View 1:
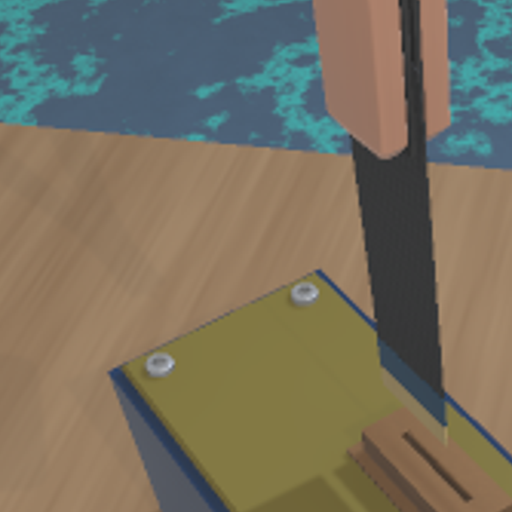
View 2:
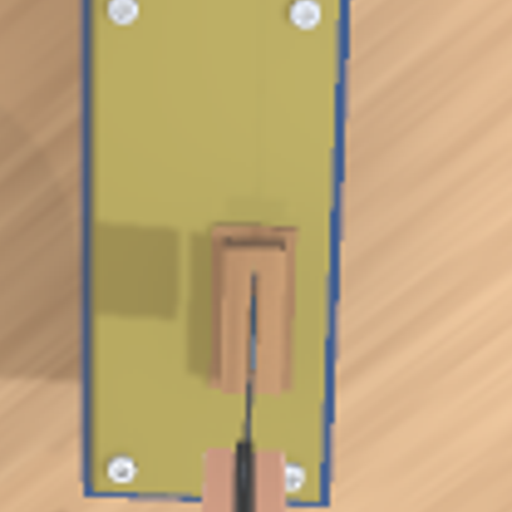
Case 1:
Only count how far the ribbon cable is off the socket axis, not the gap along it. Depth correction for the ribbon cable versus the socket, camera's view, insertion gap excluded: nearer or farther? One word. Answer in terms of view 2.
farther
